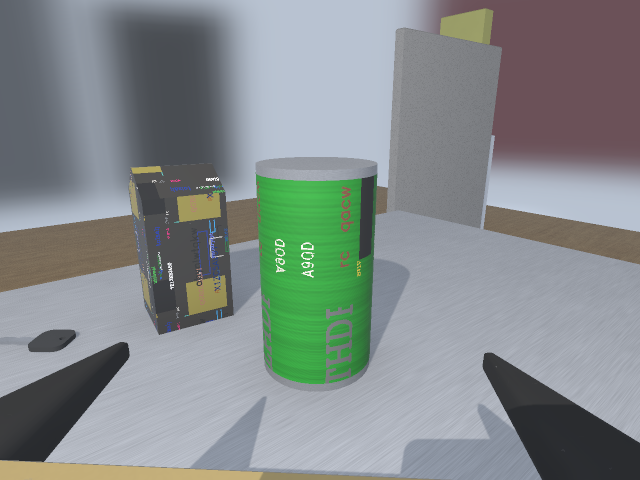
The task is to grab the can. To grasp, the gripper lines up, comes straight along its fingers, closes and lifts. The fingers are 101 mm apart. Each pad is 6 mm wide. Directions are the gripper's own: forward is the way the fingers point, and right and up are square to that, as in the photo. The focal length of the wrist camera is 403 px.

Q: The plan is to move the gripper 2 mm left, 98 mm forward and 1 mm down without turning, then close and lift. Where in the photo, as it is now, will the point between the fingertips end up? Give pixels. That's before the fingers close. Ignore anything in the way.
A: (315, 249)

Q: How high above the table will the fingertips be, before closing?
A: 80 mm

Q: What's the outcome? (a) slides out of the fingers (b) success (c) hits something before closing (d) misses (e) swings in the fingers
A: a

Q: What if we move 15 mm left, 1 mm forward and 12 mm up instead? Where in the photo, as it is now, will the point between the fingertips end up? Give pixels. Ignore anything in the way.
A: (248, 315)

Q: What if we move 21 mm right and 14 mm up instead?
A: (380, 310)

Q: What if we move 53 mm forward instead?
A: (314, 281)

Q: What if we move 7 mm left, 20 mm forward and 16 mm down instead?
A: (286, 362)

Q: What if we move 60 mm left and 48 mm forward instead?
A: (165, 283)

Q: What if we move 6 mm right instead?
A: (324, 355)

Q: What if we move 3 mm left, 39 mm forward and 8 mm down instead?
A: (304, 314)

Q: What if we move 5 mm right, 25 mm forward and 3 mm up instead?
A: (324, 305)
